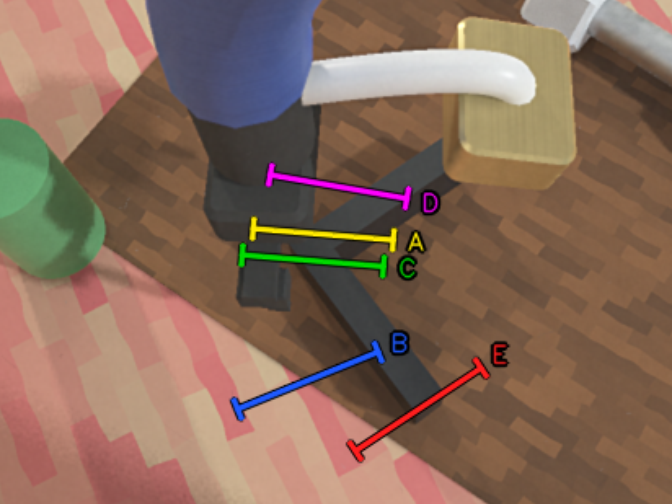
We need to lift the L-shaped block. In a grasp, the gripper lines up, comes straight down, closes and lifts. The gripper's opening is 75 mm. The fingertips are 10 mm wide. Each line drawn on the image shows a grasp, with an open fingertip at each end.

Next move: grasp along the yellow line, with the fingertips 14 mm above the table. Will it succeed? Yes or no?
Yes
